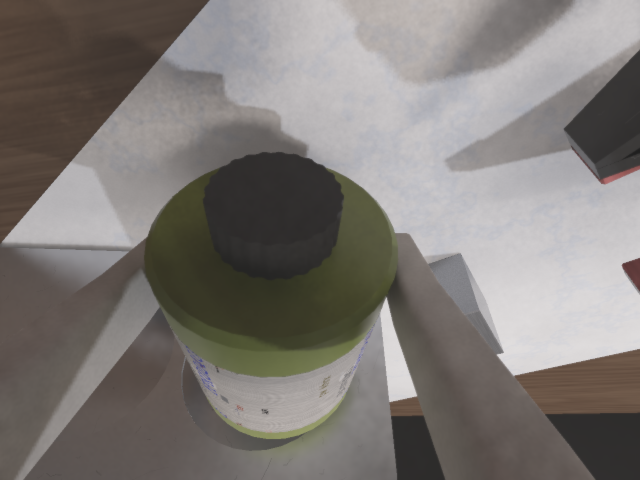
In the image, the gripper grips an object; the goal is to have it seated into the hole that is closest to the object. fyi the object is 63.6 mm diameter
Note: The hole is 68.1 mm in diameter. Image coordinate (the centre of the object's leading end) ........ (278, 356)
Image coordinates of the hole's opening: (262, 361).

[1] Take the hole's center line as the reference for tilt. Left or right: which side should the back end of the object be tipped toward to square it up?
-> Left
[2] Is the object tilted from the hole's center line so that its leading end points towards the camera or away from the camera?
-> Away
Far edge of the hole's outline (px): (251, 297)
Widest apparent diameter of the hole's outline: 166 px
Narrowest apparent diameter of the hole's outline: 149 px
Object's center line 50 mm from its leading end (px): (277, 292)
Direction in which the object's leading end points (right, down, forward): [-0.07, 0.65, 0.75]
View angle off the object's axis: 23°
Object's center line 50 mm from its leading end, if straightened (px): (267, 286)
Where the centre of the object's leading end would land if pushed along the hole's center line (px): (279, 360)
